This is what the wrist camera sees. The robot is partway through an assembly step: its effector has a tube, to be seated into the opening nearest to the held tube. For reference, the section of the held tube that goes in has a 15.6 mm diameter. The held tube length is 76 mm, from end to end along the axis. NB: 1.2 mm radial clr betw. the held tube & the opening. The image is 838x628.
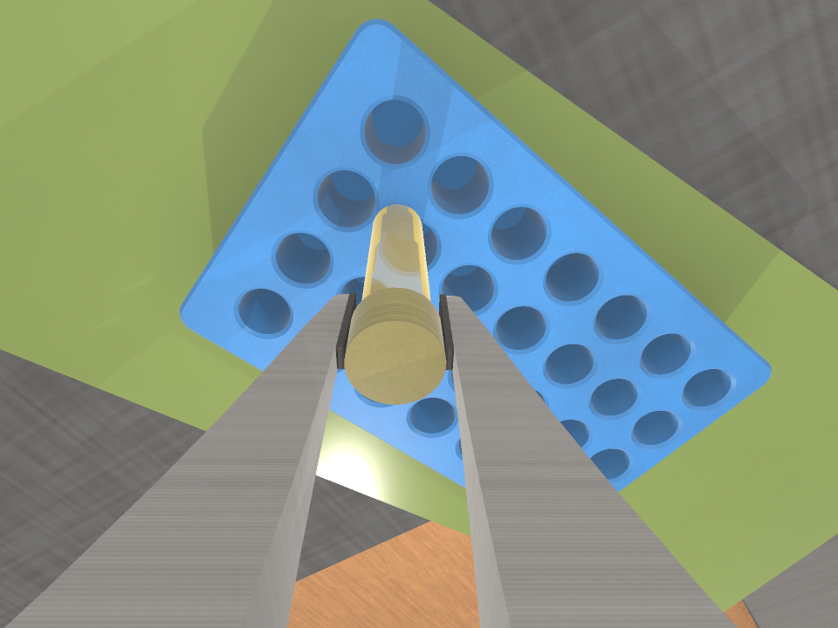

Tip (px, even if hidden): (397,227)
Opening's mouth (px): (410,247)
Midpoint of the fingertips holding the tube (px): (397,302)
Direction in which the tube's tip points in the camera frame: [-0.03, -0.49, 0.87]
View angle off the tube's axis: 19°
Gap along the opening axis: 1 mm
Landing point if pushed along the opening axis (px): (397,226)
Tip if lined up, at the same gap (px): (410,249)
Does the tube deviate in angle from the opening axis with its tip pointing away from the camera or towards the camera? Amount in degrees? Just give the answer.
1° towards
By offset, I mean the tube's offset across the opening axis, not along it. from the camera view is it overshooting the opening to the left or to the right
to the left
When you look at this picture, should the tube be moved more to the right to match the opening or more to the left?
right
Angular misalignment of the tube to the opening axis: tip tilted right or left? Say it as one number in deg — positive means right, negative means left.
-1
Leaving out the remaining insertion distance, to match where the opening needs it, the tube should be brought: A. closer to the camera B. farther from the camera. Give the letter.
B
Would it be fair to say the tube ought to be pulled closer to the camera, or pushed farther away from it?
pushed
